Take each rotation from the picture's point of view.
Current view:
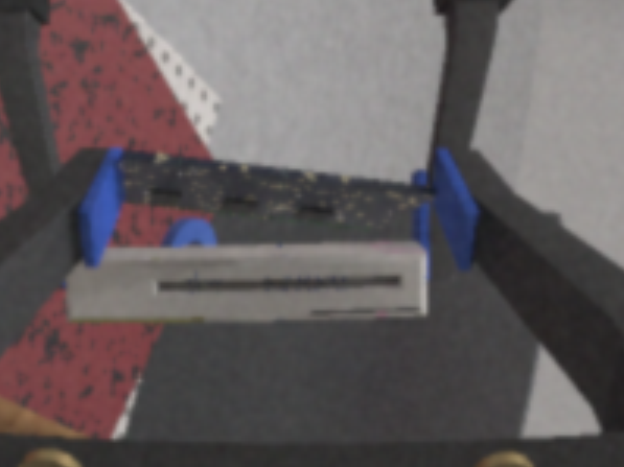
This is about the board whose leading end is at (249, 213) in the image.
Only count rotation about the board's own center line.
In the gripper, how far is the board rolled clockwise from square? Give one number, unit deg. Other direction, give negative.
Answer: +5
